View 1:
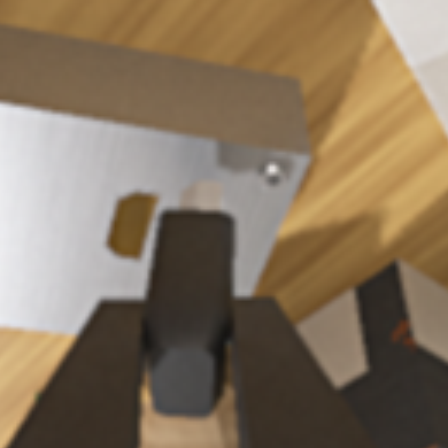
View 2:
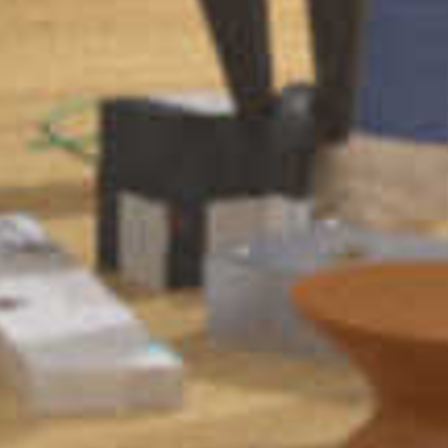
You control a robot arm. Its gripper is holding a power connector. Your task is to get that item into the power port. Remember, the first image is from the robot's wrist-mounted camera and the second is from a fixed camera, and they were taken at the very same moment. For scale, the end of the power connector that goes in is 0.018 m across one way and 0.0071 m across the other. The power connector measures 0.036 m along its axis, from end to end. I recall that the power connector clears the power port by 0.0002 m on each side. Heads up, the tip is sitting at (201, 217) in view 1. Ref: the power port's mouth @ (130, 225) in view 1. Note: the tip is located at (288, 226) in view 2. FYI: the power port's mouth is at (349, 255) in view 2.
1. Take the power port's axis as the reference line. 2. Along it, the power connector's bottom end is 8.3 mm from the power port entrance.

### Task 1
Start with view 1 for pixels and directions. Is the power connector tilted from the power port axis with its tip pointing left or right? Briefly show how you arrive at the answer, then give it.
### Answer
Tip at (201, 217)
30 mm back along its center line: (185, 354)
If it were straight, that would be at (205, 358)
The difference has a component of 20.5 px left
At about 6.5 px/mm, that's 20.5 / 6.5 = 3.2 mm
Its rear end leans asin(3.2 / 30) = 6° that way, so its tip points right
Final answer: right

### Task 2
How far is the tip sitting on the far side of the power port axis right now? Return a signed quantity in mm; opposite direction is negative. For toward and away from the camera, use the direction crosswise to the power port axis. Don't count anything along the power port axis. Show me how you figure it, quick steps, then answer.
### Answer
View 1: tip at (201, 217), power port at (130, 225)
View 2: tip at (288, 226), power port at (349, 255)
Let g be the gap along the axis, d the offset away from view 1's camera, and s the offset to the right in view 1
s ≈ 12.9 mm
In view 1 it looks -1.9 mm out along the axis: 0.73 g + 0.68 d - 0.03 s = -1.9
In view 2 it looks 6.6 mm out along the axis: 0.98 g + 0.19 d + 0.05 s = 6.6
Solving: g = 8.2 mm, d = -11.0 mm
Final answer: -11.0

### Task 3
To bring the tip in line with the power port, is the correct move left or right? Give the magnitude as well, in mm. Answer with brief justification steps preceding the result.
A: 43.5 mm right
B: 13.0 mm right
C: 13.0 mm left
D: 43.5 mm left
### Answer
Tip at (201, 217), power port at (130, 225)
Gap along the axis ≈ 8.3 mm
Pushed straight in, it lands at (201, 184)
Its miss has a component of 70.2 px right
Scale that way ≈ 5.42 px/mm
Offset = 70.2 / 5.42 = 13.0 mm
Final answer: C

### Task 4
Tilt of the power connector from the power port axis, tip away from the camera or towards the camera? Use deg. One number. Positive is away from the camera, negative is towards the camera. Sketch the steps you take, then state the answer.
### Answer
Tip at (201, 217)
30 mm back along its center line: (185, 354)
If it were straight, that would be at (205, 358)
The difference has a component of 2.6 px towards the camera
At about 3.86 px/mm, that's 2.6 / 3.86 = 0.7 mm
Its rear end leans asin(0.7 / 30) = 1° that way, so its tip points away from the camera
Final answer: 1

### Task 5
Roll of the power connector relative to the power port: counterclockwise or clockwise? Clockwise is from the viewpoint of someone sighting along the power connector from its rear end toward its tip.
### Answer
counterclockwise

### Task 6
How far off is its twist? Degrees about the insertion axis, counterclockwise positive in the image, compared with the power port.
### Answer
+14
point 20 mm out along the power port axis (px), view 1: (126, 309)
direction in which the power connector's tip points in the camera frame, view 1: [0.08, -0.69, 0.72]
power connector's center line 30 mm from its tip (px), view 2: (302, 110)
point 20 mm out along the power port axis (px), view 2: (350, 177)
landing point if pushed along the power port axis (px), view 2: (287, 259)

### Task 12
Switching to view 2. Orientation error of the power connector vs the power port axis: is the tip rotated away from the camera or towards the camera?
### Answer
away
